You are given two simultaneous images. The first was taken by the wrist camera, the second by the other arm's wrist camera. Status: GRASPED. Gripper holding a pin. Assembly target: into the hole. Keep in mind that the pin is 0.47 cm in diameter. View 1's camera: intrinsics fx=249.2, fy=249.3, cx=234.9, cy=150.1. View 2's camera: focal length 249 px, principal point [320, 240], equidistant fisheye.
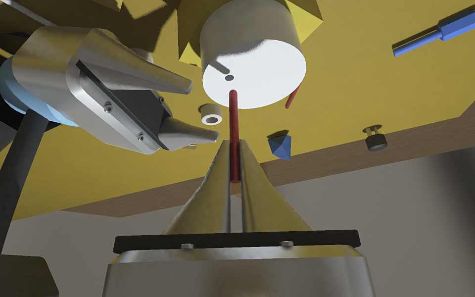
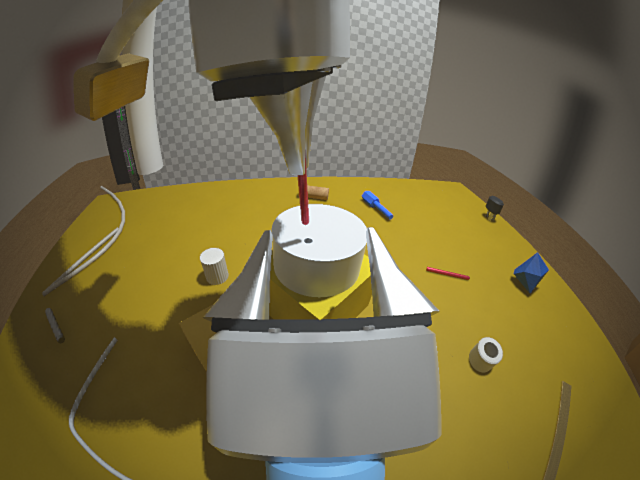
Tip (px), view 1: [233, 90]
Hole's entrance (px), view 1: [229, 77]
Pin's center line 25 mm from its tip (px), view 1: [234, 128]
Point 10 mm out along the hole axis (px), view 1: [231, 92]
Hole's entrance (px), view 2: [308, 240]
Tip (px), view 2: [305, 224]
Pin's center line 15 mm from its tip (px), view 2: [304, 202]
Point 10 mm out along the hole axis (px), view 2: [309, 226]
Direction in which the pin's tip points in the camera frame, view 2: [0.02, 0.75, 0.66]
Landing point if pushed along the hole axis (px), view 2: [305, 239]
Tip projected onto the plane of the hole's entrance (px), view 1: [231, 75]
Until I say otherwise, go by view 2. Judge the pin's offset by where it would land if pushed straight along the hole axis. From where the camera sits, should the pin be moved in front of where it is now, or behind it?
in front
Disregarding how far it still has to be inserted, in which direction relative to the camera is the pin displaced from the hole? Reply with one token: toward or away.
away
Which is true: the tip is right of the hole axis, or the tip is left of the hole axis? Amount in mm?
2.0 mm left
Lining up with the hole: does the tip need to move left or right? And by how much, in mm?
2.0 mm right
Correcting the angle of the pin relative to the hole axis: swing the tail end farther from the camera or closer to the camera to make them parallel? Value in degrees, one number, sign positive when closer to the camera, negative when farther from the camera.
-4.1
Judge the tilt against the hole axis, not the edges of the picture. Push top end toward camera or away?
away
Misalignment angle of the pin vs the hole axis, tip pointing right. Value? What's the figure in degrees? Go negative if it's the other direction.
5.5
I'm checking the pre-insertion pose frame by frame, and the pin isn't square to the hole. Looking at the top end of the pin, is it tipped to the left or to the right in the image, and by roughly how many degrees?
To the left, about 5.5°
